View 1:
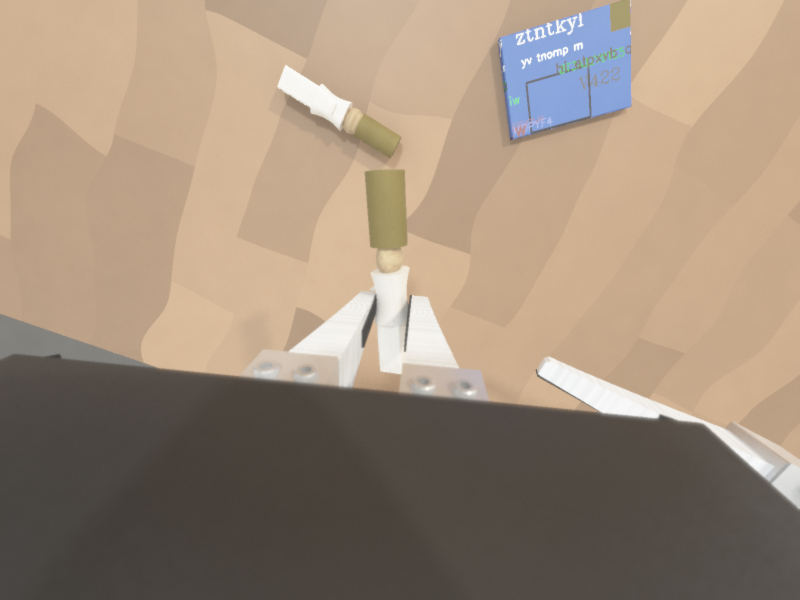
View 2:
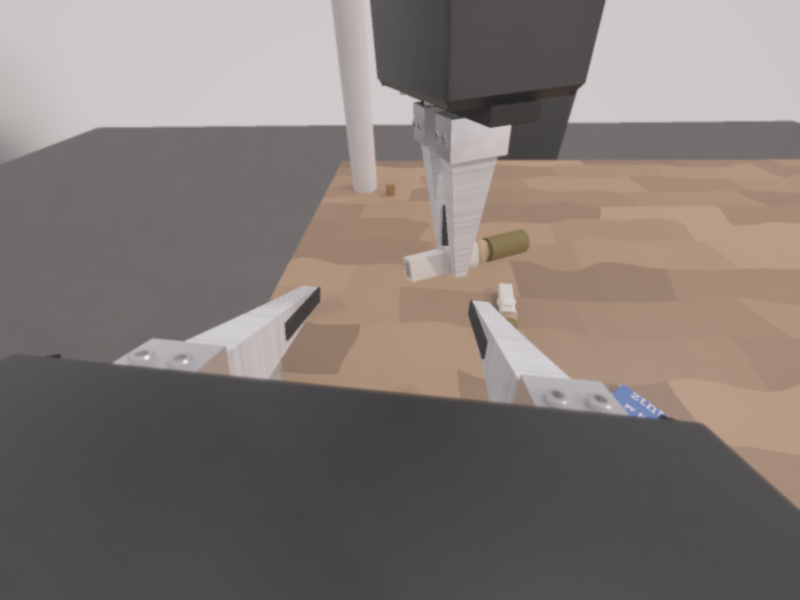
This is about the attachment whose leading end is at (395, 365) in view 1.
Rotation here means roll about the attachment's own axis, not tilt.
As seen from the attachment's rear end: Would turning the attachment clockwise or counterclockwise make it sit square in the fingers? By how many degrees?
counterclockwise, 16°
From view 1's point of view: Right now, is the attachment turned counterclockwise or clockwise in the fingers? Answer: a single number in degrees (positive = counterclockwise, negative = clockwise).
-16
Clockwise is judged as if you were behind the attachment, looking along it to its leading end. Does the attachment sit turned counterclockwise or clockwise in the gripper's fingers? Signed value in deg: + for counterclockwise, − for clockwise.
-16
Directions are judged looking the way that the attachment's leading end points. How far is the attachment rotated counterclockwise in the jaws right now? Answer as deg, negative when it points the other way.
-16
